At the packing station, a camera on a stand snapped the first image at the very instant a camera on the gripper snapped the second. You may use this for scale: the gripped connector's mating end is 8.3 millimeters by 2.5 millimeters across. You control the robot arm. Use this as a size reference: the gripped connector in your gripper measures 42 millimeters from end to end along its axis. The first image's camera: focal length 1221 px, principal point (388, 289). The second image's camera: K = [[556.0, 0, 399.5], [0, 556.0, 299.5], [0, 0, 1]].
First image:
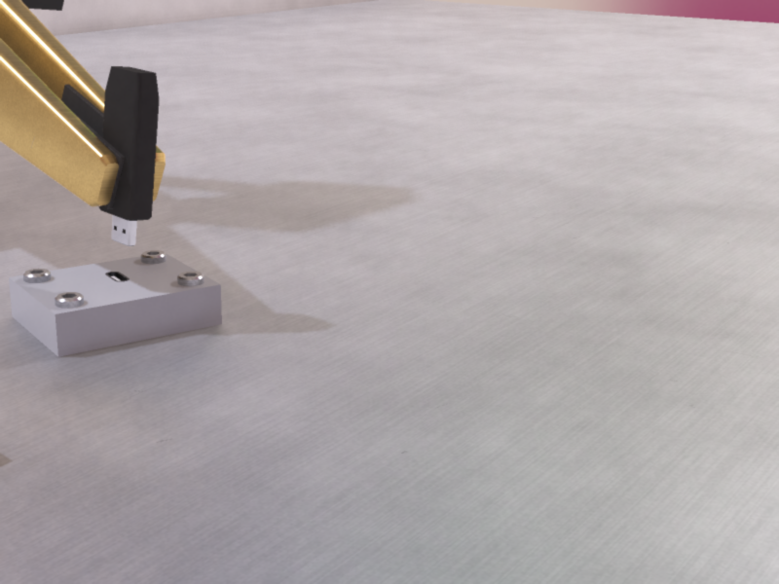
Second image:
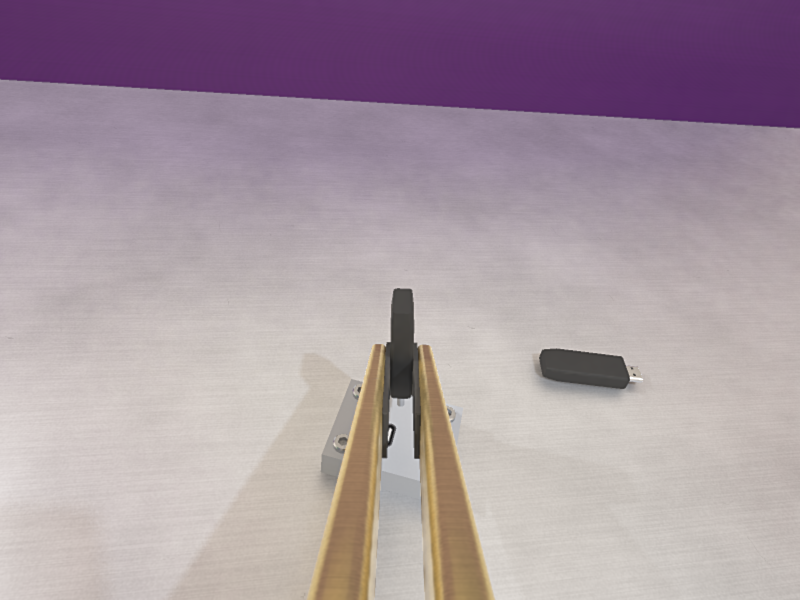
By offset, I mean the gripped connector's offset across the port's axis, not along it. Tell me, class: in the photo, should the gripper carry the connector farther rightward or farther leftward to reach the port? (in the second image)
It should carry it farther leftward.
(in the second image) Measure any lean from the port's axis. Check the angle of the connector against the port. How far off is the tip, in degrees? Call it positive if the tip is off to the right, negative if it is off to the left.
+7°
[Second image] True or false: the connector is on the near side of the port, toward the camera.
False
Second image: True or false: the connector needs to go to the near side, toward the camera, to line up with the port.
True
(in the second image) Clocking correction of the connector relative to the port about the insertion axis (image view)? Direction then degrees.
CW 12 deg
